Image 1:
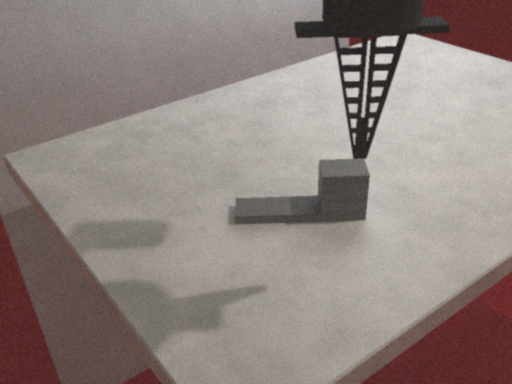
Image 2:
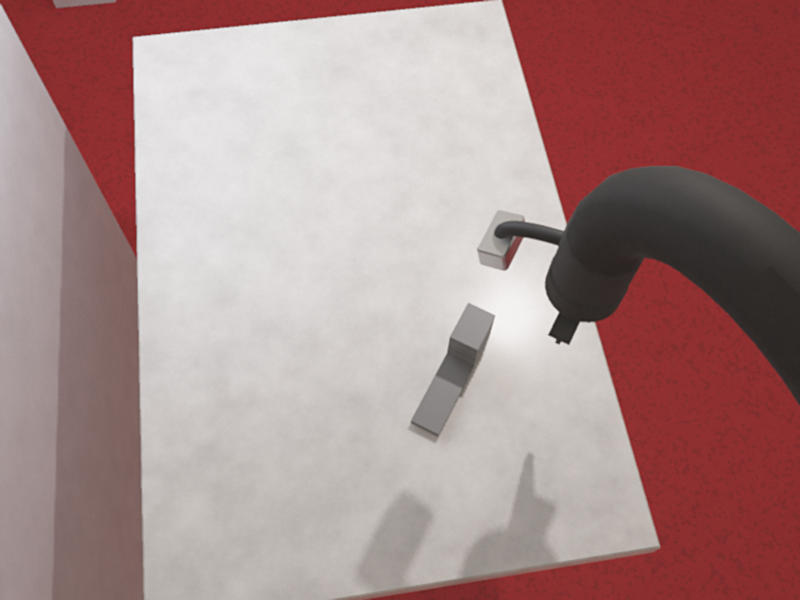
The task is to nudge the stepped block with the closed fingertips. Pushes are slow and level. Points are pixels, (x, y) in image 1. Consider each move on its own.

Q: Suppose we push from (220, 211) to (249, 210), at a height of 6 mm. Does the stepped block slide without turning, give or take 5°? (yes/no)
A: yes

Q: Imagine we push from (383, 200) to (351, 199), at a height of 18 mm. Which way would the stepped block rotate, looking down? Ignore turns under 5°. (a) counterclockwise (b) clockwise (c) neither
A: c

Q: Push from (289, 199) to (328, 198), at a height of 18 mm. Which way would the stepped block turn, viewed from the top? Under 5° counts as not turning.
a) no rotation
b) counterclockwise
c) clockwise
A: a
